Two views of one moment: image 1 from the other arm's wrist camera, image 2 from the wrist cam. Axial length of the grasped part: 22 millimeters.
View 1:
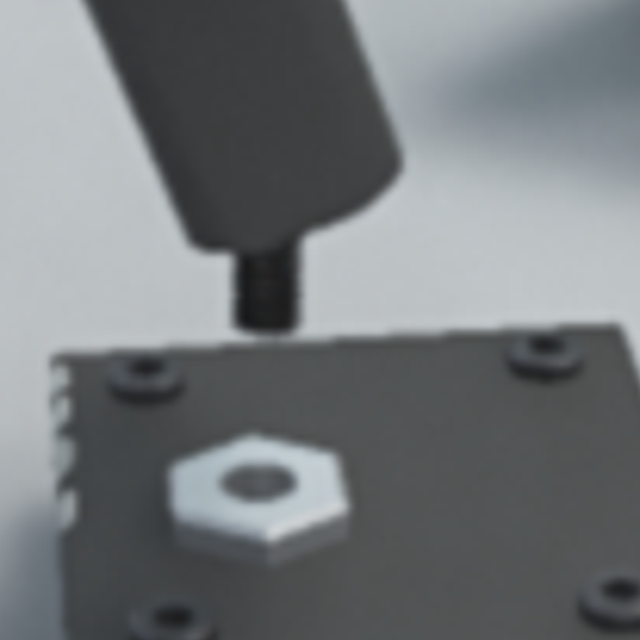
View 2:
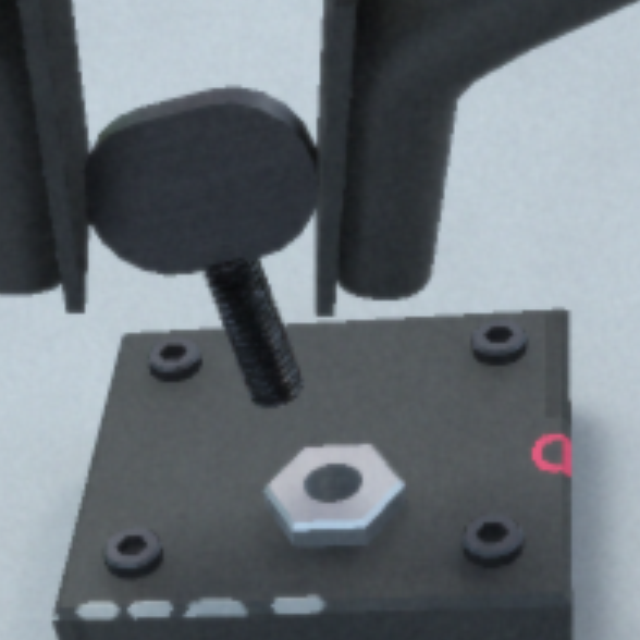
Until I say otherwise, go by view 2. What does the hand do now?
Tilt the grasped part's back end 9° right and 4° towards the camera, pivoting on its bottom. Shift the grasped part 3 mm right and 1 mm towards the camera. Then guide it straight in.
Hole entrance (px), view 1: (258, 482)
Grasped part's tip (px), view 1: (266, 327)
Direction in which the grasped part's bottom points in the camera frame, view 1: [-0.01, 0.95, 0.31]
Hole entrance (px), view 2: (333, 482)
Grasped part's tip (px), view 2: (278, 392)
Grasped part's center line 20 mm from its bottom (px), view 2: (182, 132)
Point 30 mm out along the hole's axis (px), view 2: (278, 98)
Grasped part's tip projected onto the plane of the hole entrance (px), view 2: (291, 477)
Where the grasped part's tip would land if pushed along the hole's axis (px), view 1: (269, 452)
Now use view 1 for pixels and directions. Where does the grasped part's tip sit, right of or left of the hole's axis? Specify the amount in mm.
Right, 1 mm
